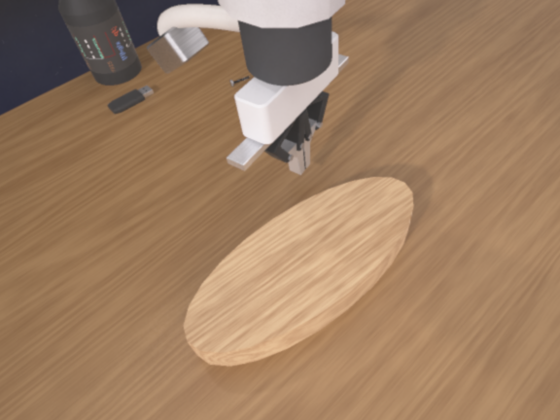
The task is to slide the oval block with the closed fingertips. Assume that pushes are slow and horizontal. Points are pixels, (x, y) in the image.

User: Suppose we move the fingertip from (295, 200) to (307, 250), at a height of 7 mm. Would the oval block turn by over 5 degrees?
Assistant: No.
